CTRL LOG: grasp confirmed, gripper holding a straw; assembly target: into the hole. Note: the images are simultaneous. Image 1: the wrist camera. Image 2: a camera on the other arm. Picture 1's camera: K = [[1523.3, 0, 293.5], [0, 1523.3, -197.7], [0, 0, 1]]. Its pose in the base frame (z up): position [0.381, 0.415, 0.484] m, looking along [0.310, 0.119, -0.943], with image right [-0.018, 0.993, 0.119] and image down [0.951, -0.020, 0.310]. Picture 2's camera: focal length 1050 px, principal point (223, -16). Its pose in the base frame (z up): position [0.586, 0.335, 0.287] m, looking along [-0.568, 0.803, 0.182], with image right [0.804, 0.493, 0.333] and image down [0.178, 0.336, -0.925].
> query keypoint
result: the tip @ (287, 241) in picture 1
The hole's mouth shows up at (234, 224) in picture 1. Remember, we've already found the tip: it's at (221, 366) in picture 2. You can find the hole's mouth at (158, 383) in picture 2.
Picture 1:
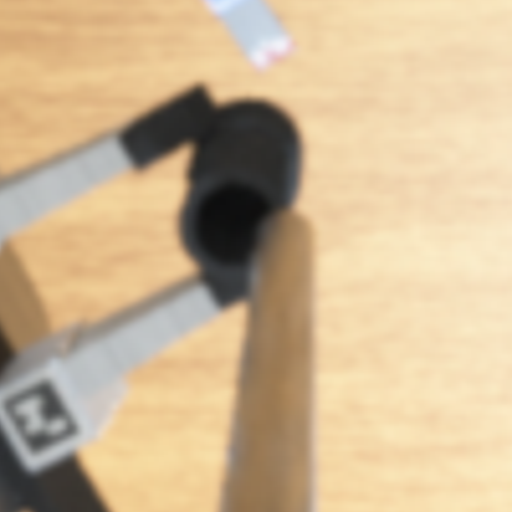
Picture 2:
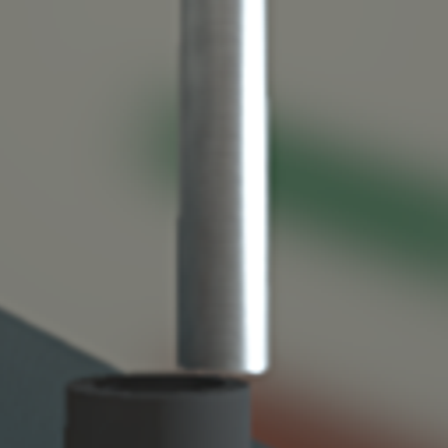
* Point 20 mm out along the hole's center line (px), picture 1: (226, 261)
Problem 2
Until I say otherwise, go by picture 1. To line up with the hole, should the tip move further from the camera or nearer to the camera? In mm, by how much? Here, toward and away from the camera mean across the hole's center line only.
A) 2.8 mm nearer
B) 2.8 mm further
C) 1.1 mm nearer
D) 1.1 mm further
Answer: C
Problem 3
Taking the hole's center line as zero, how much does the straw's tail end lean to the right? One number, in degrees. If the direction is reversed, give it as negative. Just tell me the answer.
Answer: 0.0
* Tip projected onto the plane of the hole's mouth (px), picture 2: (221, 375)
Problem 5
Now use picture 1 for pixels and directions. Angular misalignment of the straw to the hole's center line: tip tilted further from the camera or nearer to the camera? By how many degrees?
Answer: 0.0 degrees
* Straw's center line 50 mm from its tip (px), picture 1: (279, 350)
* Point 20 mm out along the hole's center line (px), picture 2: (161, 188)
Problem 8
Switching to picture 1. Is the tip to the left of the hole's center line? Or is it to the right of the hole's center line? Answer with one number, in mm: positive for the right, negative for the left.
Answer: 9.1
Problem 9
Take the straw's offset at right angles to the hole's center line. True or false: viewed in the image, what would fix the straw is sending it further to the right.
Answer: False
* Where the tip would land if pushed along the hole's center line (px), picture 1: (287, 239)
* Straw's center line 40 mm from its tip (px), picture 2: (222, 12)
